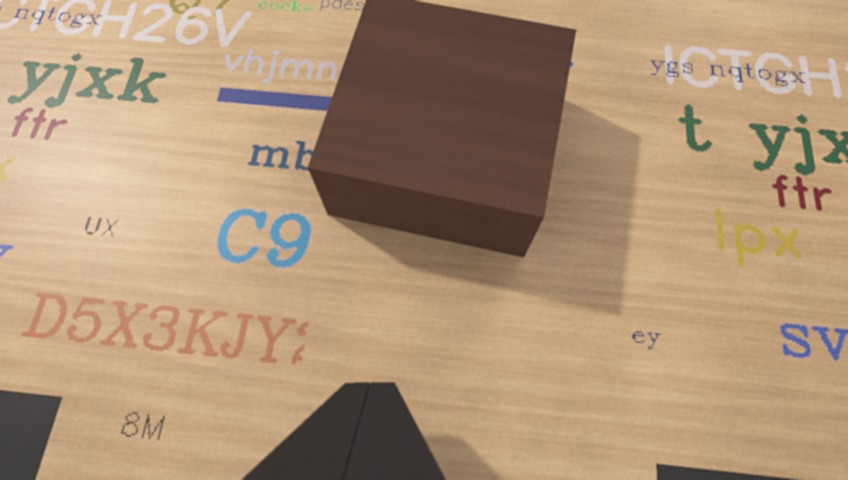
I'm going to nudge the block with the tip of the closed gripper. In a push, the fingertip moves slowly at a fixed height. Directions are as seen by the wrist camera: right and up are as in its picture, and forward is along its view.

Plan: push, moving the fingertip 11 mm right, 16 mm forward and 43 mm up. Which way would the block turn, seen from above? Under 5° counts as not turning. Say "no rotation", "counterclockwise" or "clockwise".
no rotation
